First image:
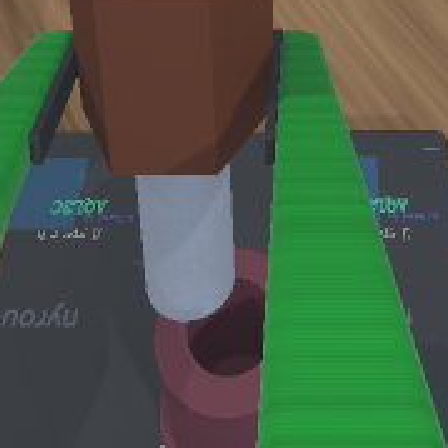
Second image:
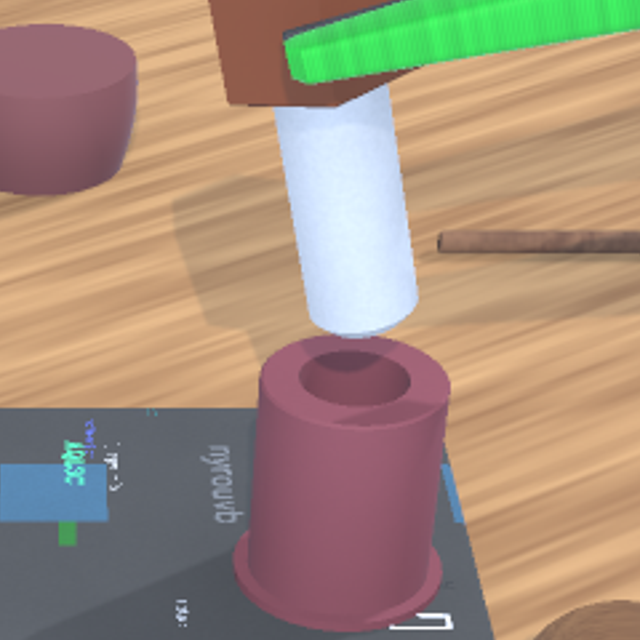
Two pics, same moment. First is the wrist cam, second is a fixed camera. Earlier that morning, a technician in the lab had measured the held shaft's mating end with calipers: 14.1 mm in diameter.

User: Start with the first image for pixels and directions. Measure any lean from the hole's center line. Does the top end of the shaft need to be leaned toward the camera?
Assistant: Yes

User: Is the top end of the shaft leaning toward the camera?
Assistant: No

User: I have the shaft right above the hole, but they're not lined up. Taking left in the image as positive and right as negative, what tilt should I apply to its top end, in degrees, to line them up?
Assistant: 3°

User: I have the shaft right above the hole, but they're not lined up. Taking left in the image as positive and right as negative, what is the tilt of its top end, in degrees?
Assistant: -3°

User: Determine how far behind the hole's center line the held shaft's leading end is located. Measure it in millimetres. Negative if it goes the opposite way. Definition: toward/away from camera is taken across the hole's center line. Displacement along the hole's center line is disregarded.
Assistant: 1.5

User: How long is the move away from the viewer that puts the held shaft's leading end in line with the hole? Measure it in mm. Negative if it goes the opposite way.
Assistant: -1.5

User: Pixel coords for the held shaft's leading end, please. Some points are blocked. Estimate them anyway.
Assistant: (191, 287)

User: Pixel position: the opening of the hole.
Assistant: (231, 325)

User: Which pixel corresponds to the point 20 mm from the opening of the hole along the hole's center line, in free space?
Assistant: (224, 264)

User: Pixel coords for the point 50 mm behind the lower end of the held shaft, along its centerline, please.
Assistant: (173, 33)

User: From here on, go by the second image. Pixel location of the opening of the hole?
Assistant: (354, 378)

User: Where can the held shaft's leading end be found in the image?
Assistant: (365, 317)

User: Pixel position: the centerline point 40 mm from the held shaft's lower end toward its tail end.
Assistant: (320, 35)

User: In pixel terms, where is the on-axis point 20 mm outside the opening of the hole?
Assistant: (367, 246)

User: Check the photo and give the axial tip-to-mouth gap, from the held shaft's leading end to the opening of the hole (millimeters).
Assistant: 12.5 mm

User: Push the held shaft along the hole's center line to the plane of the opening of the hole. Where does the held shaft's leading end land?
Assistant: (357, 399)

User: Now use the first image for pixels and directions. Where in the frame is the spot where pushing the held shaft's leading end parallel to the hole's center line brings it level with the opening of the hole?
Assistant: (197, 324)

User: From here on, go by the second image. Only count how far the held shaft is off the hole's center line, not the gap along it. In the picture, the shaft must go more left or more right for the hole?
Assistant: More left

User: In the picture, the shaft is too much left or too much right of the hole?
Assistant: Too much right

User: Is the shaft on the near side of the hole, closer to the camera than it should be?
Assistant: Yes

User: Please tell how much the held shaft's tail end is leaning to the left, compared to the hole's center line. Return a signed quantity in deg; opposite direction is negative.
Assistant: 12

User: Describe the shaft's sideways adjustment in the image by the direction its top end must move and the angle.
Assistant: Right, 12°
